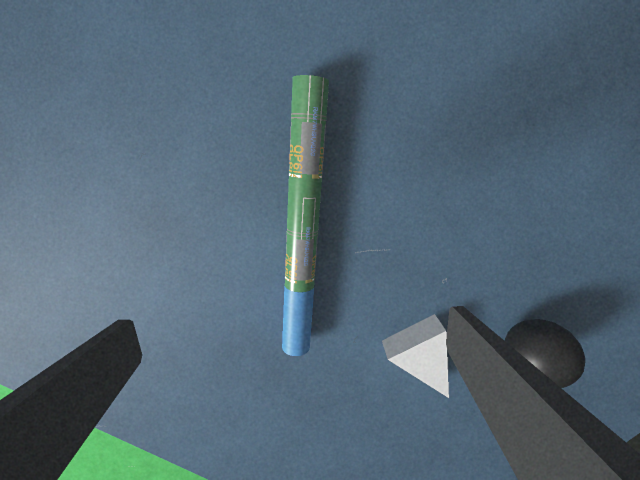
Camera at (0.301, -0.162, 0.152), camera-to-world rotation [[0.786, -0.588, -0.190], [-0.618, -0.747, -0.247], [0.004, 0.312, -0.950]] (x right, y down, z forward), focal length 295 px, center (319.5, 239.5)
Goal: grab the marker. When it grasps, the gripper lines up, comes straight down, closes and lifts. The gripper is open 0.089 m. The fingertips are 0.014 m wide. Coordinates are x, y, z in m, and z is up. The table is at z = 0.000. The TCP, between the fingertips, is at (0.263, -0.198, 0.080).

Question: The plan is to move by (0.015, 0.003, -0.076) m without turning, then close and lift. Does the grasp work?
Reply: Yes

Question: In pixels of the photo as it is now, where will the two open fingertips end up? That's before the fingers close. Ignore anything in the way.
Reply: (238, 227) and (409, 220)
